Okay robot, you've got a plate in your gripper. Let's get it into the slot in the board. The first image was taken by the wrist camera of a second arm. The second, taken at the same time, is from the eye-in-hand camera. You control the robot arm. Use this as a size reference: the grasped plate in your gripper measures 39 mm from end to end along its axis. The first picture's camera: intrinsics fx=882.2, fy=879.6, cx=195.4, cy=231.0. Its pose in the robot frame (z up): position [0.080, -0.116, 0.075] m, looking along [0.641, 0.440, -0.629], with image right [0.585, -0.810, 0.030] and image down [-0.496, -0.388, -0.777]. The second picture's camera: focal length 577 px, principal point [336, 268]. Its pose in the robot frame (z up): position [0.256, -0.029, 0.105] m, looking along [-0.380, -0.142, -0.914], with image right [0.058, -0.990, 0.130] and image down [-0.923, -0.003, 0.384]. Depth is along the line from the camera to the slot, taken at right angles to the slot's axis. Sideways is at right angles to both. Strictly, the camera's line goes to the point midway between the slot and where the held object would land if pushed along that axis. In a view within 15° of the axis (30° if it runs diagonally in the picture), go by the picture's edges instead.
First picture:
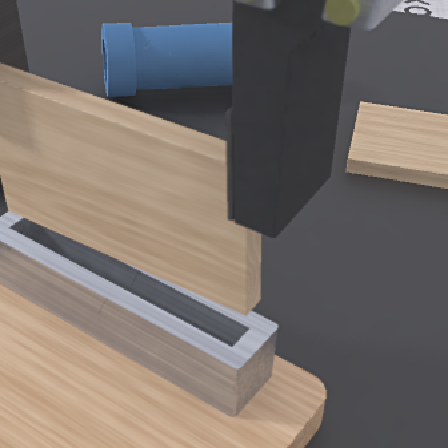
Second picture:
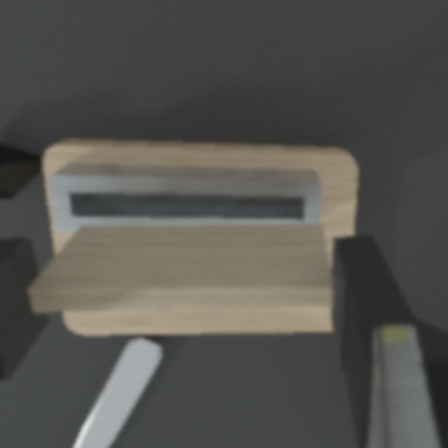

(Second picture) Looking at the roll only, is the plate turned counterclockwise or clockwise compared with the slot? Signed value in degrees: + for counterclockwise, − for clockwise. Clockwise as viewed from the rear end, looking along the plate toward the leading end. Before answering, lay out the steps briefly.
Across its leading end, its midline runs from [82, 234] to [322, 232]
Matched to the slot, that would run from [82, 230] to [322, 236]
So it's rolled about 2° counterclockwise
So: 2

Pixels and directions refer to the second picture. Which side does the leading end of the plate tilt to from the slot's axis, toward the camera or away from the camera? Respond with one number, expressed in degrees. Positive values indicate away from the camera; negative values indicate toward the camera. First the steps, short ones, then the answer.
If it were straight, the plate would be seen about 20° from end-on
It's seen about 24° from end-on
Its rear end leans 24 - 20 = 4° away from the camera, so its leading end points toward the camera
So: -4

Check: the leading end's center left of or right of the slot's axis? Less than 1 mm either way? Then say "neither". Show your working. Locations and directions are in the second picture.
Leading end at [204, 233], slot at [190, 206]
Gap along the axis ≈ 12.8 mm
Pushed straight in, it lands at [208, 220]
Its miss has a component of 20.4 px right
Scale that way ≈ 3.32 px/mm
Offset = 20.4 / 3.32 = 6.1 mm
So: Right

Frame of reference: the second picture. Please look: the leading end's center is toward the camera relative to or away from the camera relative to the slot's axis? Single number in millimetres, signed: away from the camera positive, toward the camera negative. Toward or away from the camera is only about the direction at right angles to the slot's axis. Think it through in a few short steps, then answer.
The second picture: leading end at [204, 233], slot at [190, 206]
The first picture: leading end at [126, 252], slot at [122, 274]
Let g be the gap along the axis, d the offset away from the second picture's camera, and s the offset to the right in the second picture
s ≈ 6.1 mm
In the second picture it looks 6.1 mm out along the axis: 0.3 g + 0.95 d - 0.05 s = 6.1
In the first picture it looks 5.1 mm out along the axis: 0.75 g - 0.36 d - 0.56 s = 5.1
Solving: g = 12.7 mm, d = 2.7 mm
So: 2.7

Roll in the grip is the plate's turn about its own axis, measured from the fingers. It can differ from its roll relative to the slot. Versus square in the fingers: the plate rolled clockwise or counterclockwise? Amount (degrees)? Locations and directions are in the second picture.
0 degrees
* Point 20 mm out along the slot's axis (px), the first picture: [120, 211]
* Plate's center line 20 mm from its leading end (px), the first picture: [118, 184]
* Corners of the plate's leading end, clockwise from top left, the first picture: [8, 211], [24, 198], [260, 300], [246, 316]
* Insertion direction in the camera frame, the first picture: [-0.03, 0.78, 0.63]
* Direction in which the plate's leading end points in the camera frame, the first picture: [0.04, 0.76, 0.65]
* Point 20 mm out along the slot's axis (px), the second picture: [183, 227]
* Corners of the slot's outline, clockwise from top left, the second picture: [68, 192], [305, 197], [304, 220], [71, 216]
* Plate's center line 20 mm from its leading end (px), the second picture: [196, 263]
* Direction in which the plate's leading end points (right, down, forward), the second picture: [-0.09, -0.44, 0.89]
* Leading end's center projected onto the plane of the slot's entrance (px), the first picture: [127, 292]
